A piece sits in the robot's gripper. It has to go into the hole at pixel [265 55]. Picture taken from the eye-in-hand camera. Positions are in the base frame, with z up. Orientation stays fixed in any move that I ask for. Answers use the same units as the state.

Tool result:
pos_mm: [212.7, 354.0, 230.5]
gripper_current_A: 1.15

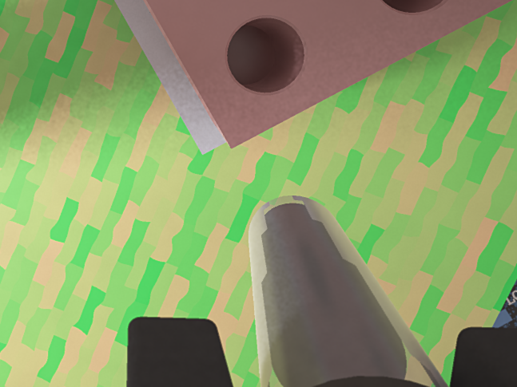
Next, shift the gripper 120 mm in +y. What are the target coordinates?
[212.7, 474.0, 230.5]
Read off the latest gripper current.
1.15 A
